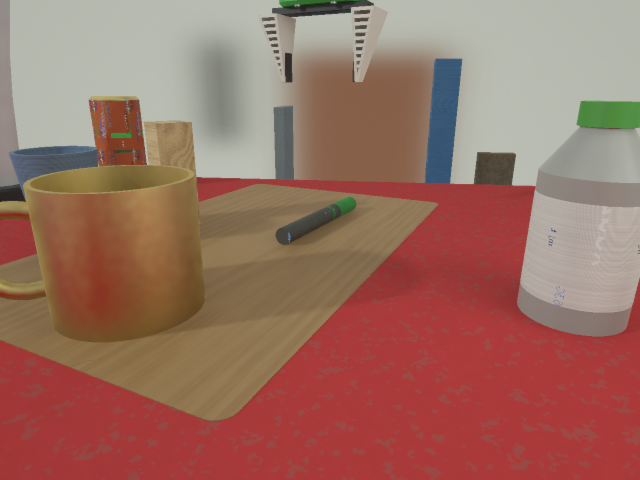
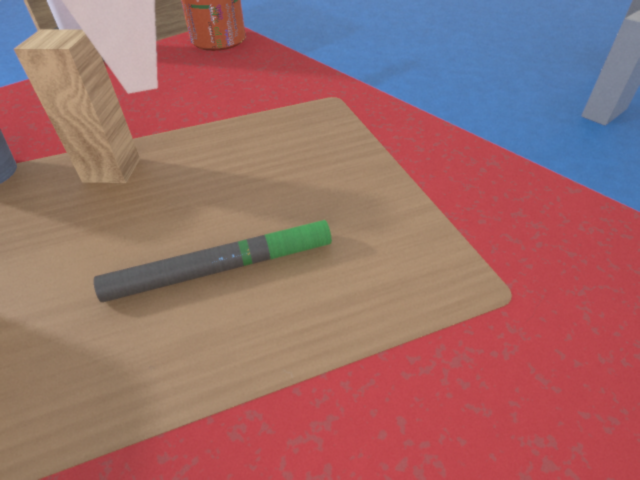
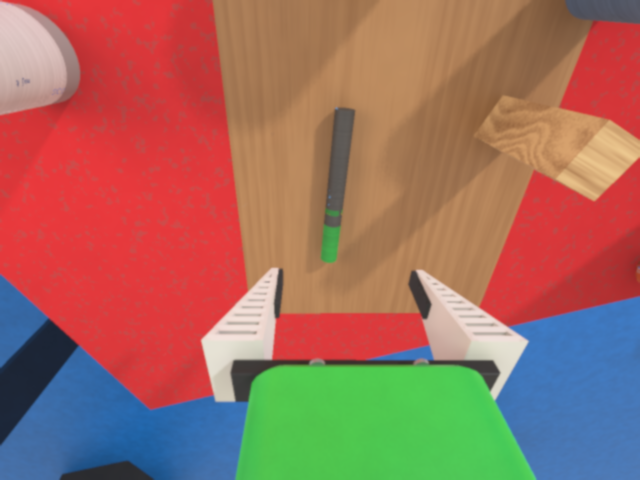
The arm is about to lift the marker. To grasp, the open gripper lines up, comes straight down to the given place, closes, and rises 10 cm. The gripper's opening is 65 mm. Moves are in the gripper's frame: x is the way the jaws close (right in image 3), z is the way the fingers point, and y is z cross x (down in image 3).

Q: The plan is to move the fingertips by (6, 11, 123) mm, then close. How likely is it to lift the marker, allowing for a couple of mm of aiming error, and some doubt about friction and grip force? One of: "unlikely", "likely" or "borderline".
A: unlikely
